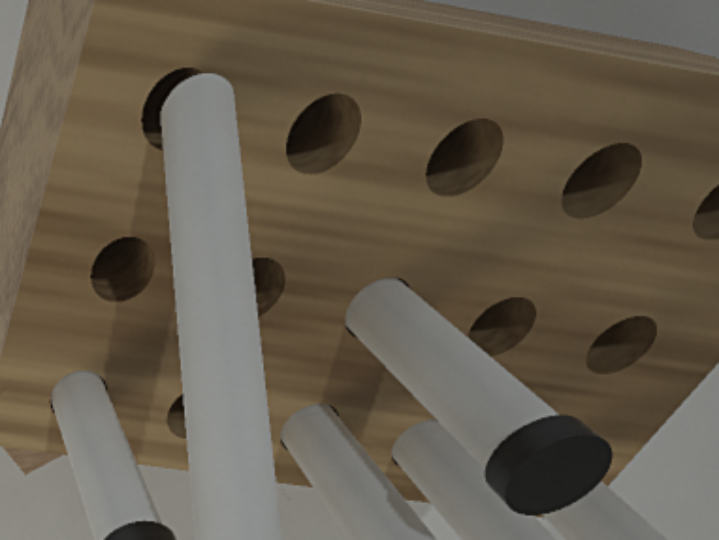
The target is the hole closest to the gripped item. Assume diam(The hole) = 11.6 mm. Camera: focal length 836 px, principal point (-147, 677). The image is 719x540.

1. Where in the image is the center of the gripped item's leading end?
(196, 102)
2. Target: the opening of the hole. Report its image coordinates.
(177, 110)
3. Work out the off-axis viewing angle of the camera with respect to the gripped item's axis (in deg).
44
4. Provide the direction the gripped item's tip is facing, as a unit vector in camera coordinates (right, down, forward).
[0.02, -0.97, 0.24]
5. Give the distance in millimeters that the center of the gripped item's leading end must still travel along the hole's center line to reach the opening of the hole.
4.5 mm
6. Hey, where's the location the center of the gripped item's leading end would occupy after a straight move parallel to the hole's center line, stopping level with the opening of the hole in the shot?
(188, 95)
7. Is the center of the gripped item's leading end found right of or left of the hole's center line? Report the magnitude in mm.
1.2 mm right
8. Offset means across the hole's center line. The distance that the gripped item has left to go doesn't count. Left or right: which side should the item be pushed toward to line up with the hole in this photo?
left
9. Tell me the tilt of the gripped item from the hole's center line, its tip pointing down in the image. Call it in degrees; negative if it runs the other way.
-31
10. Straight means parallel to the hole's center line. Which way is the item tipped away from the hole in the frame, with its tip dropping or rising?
rising
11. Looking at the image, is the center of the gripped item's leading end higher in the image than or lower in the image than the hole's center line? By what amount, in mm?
2.0 mm higher
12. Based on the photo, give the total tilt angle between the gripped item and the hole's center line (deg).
31
